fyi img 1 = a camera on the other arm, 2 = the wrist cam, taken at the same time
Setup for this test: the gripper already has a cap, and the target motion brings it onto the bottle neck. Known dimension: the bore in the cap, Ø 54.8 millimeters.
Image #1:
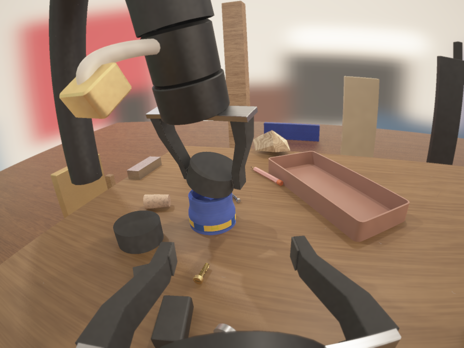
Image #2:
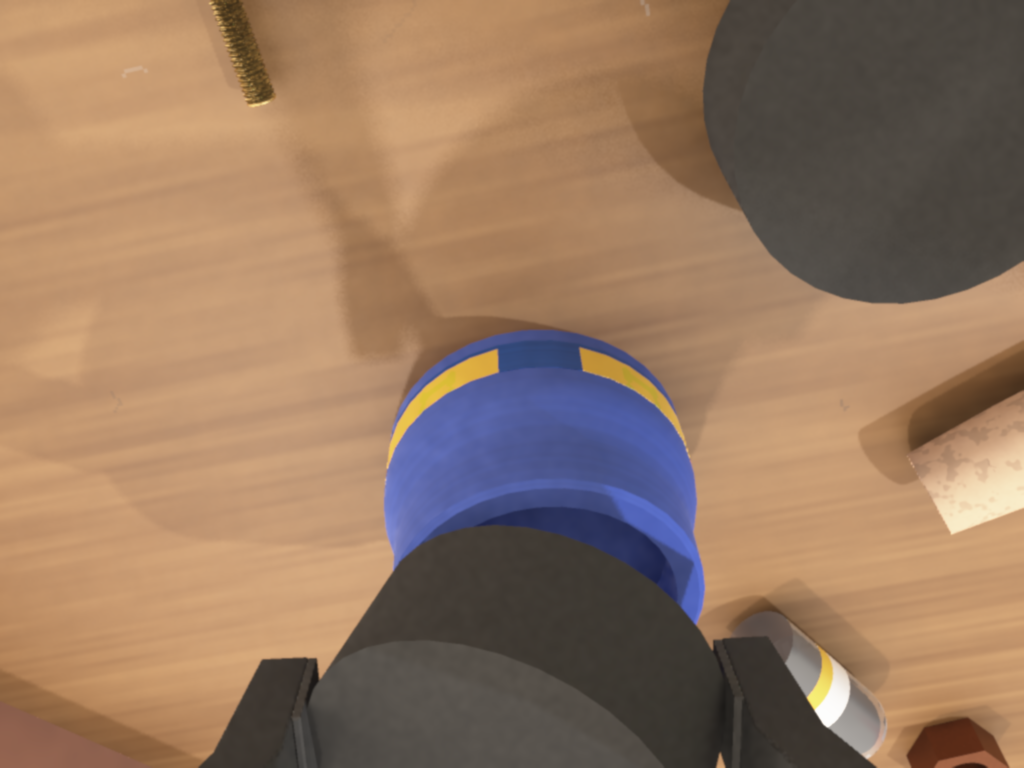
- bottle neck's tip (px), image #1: (210, 192)
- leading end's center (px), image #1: (210, 182)
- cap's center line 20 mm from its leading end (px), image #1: (213, 168)
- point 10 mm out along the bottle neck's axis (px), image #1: (209, 184)
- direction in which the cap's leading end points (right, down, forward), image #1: [-0.26, 0.79, 0.55]
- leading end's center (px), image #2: (544, 670)
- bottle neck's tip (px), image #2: (548, 606)
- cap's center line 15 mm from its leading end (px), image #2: (512, 744)
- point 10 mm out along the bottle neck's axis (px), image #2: (552, 651)
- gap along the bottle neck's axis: 13.4 mm
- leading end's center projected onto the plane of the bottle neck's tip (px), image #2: (540, 609)
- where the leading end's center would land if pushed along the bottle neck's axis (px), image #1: (211, 192)

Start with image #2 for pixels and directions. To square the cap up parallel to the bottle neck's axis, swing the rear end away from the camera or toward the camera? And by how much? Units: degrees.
away, 2.7 degrees

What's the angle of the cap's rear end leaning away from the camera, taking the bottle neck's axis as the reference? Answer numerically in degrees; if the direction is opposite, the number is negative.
-2.7

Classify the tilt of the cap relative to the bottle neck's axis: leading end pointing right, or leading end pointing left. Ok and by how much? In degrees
right, 21.5 degrees

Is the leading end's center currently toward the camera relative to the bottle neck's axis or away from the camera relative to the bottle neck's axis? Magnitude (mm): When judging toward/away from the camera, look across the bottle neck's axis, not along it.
away, 0.4 mm

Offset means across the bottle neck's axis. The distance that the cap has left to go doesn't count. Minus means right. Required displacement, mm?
-1.4 mm

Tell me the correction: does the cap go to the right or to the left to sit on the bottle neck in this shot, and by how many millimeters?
To the right, 1.4 millimeters

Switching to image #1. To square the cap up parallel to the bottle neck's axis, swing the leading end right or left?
right
